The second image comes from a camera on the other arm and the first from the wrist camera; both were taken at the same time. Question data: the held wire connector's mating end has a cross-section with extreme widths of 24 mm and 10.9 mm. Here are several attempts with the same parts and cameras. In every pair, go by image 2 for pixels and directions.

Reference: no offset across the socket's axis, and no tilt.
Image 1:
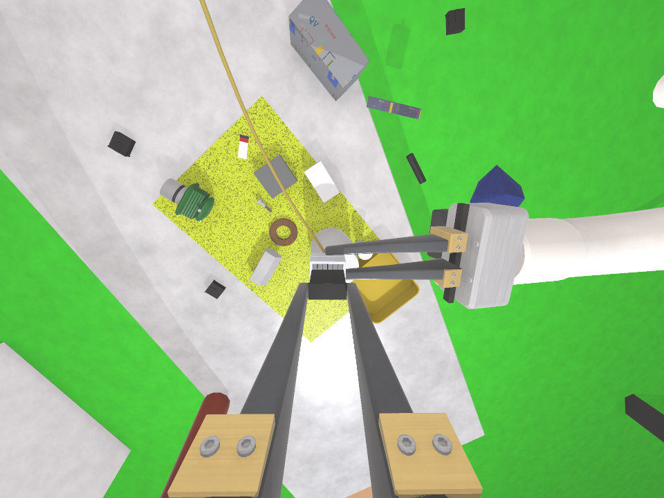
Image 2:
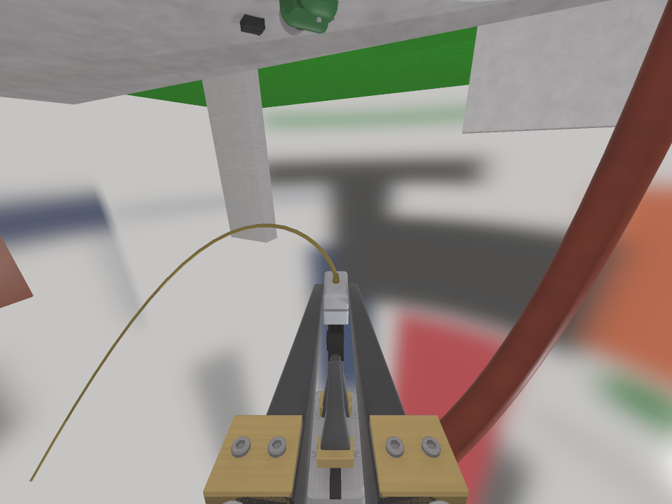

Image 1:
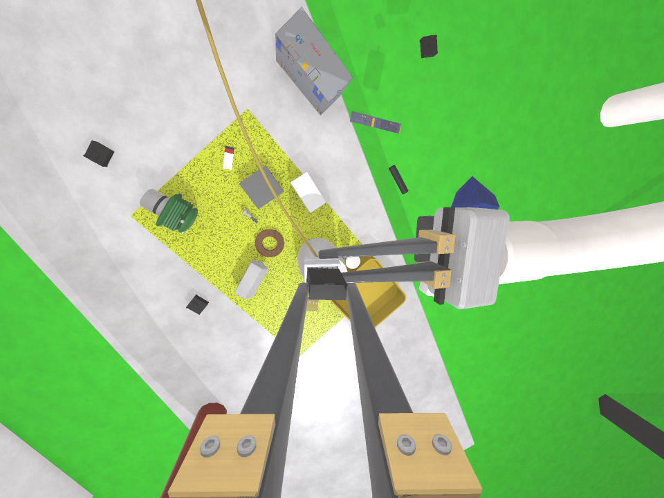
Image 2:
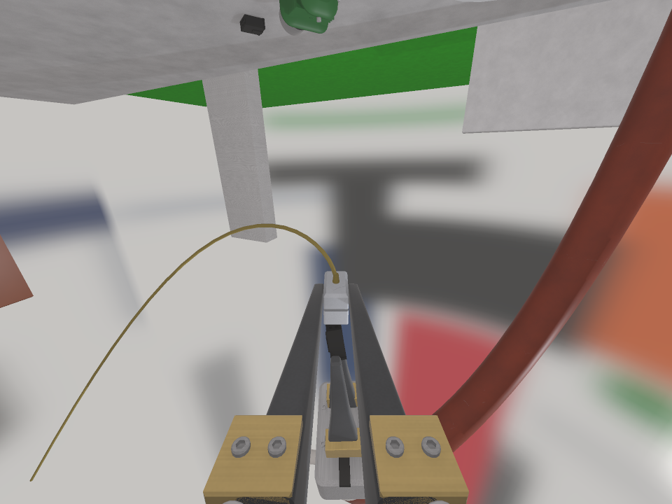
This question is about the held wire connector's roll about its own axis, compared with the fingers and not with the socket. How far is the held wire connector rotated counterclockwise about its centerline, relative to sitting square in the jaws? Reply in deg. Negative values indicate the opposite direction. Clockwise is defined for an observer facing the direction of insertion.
-6.5
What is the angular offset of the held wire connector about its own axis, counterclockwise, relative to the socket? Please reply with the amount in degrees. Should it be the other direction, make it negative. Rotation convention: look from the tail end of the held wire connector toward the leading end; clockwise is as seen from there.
-5.7
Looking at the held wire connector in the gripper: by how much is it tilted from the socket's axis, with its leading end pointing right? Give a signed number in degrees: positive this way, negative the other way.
-7.4
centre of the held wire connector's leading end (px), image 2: [332, 319]
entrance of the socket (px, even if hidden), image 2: [335, 309]
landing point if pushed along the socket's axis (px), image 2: [332, 309]
